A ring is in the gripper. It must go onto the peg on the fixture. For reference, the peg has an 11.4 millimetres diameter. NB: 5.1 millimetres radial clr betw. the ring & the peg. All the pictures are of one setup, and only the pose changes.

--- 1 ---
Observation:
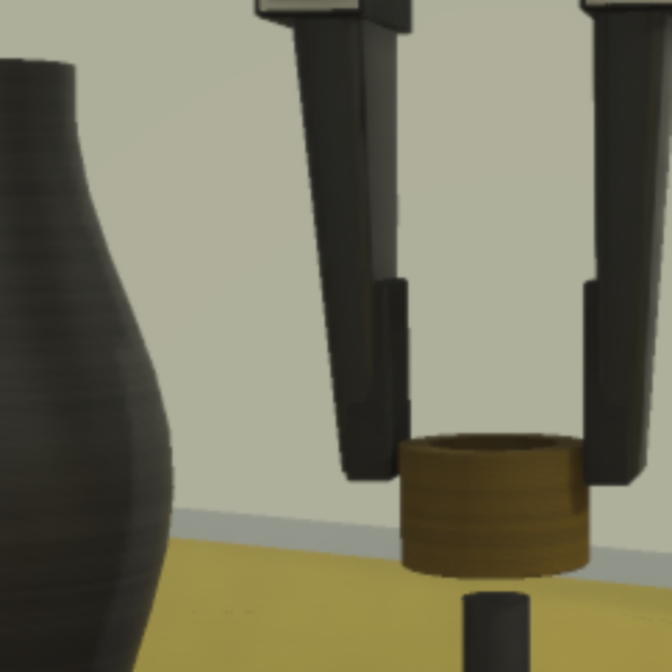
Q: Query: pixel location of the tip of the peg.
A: (495, 597)
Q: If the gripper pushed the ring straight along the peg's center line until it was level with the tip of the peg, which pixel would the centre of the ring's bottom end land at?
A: (495, 597)
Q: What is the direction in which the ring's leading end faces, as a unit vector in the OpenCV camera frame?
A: [0.01, 0.97, 0.22]

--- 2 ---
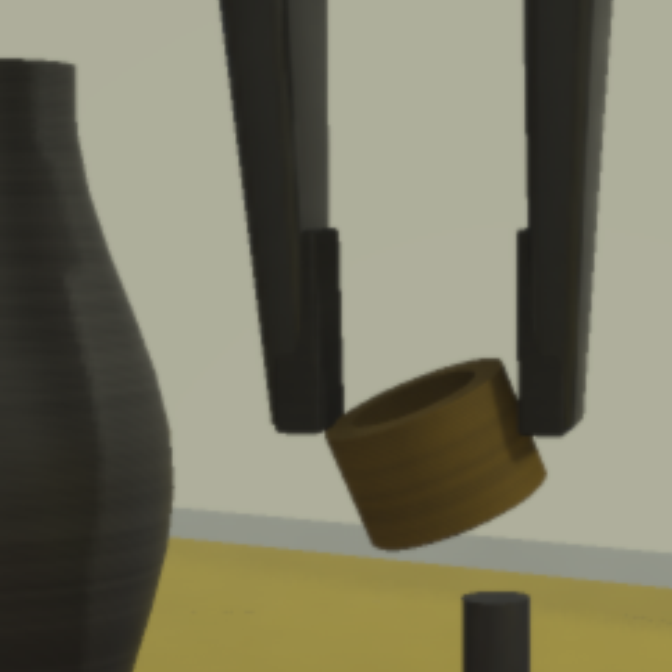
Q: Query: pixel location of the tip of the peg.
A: (495, 597)
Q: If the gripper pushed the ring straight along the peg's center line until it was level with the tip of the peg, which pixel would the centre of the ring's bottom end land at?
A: (460, 596)
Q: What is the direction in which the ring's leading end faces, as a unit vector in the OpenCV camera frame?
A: [0.36, 0.87, 0.34]

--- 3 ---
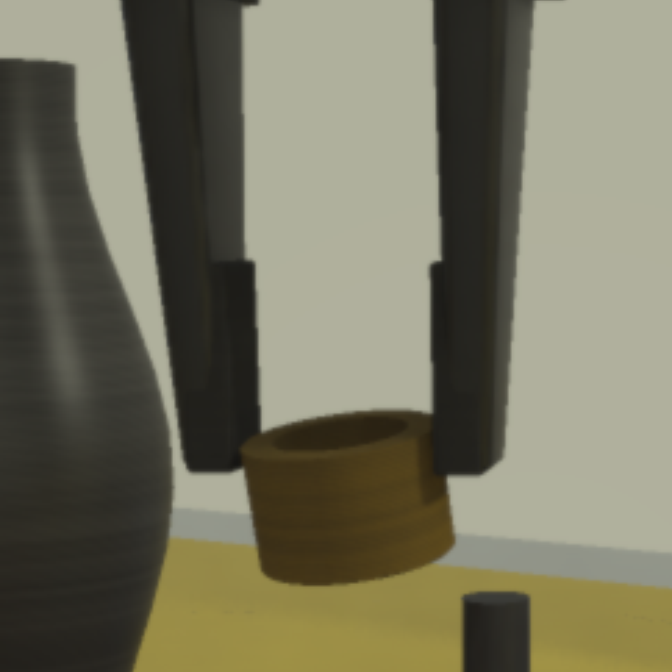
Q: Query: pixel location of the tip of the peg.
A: (495, 597)
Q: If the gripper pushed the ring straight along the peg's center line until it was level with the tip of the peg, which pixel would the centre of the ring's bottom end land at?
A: (360, 612)
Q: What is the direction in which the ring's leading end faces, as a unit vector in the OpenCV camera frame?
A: [0.12, 0.94, 0.33]

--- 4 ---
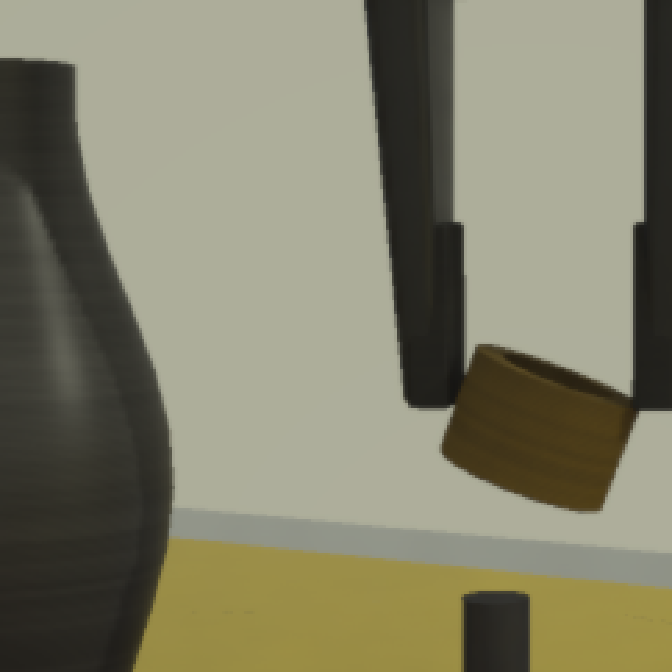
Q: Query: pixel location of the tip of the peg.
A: (495, 597)
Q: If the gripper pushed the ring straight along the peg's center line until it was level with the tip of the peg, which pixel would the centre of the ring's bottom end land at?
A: (521, 564)
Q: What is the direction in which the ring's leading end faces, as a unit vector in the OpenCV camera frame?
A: [-0.34, 0.90, 0.26]
